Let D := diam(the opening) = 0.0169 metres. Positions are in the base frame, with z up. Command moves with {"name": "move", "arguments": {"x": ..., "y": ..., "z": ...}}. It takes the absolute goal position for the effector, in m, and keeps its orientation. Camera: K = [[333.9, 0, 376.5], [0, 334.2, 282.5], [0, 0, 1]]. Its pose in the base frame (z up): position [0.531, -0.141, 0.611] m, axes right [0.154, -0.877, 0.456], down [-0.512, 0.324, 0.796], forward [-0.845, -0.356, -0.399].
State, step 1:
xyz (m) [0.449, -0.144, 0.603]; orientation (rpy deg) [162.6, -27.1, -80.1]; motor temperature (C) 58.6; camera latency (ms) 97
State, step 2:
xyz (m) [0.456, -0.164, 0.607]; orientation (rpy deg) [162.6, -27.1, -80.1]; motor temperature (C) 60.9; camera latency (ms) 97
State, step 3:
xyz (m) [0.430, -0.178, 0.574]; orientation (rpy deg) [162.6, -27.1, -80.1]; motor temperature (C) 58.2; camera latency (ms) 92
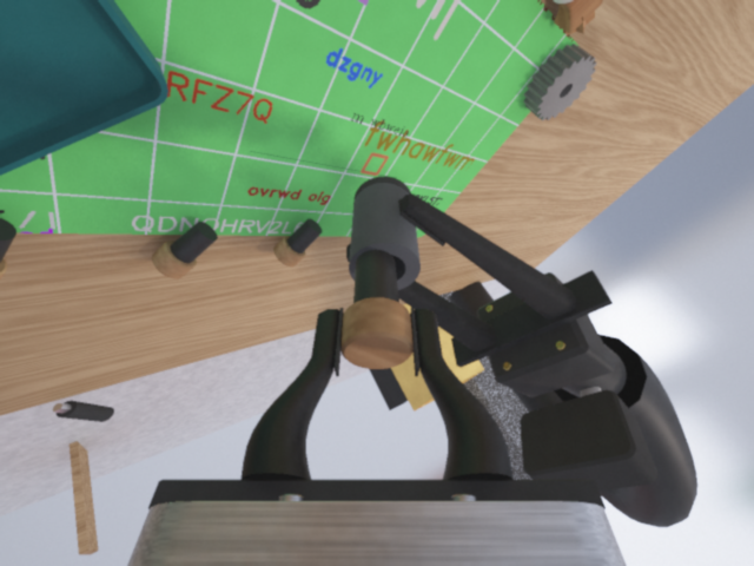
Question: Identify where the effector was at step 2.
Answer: [0.456, -0.164, 0.607]
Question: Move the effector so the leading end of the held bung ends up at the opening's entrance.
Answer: {"name": "move", "arguments": {"x": 0.427, "y": -0.182, "z": 0.576}}
